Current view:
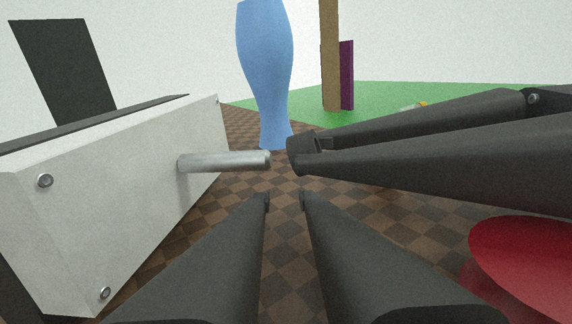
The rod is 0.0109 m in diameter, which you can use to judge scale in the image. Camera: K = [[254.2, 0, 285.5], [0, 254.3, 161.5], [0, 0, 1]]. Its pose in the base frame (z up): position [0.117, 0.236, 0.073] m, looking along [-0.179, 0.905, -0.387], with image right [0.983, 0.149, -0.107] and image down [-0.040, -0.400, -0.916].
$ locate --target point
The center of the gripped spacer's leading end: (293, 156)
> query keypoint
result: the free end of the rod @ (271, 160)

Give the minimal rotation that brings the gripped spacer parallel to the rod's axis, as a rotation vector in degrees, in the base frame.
[0, 15, 1]
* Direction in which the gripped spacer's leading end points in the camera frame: [-0.92, 0.28, 0.28]
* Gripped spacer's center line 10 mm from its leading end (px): (312, 151)
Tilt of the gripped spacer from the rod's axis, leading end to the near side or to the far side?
Far side
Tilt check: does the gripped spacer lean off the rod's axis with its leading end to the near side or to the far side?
Far side
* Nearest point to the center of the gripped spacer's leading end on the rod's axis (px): (293, 159)
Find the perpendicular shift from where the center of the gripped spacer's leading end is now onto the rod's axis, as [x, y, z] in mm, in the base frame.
[0.0, -1.5, -0.5]
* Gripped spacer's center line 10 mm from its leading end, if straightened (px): (313, 156)
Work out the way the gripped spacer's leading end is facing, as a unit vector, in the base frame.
[-0.96, 0.01, -0.26]
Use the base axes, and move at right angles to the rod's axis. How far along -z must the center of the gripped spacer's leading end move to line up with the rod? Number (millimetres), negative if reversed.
1
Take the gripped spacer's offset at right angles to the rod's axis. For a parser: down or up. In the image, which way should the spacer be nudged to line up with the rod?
down
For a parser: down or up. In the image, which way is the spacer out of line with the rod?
up
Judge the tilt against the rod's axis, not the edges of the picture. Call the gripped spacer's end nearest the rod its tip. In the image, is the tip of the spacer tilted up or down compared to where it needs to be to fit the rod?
down
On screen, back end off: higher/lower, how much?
Higher, 14°
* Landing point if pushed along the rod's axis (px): (271, 157)
